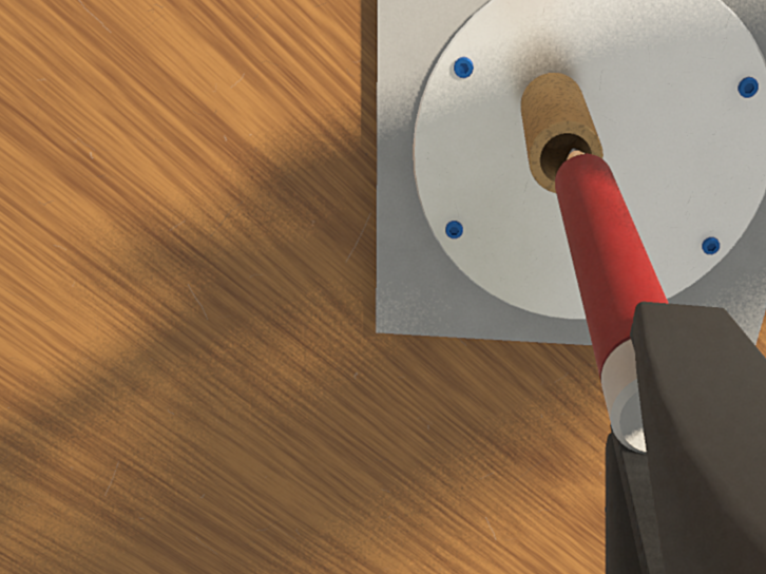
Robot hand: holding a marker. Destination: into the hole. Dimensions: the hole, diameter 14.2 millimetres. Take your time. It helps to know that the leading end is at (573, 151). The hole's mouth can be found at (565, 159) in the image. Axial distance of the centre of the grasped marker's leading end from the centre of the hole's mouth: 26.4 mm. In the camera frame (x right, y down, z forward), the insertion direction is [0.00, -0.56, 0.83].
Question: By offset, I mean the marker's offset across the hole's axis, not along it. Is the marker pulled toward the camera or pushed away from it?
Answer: pulled
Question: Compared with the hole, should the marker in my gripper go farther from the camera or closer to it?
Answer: It should go farther from the camera.
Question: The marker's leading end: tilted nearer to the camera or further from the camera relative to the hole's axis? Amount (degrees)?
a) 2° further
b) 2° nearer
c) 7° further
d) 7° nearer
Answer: a
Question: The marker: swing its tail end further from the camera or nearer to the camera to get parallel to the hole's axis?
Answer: further
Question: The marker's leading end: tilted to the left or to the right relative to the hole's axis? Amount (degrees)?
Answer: left, 1°
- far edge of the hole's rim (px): (572, 183)
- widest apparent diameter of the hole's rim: 53 px
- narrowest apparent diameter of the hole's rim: 50 px
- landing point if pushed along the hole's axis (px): (564, 118)
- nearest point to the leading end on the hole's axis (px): (575, 194)
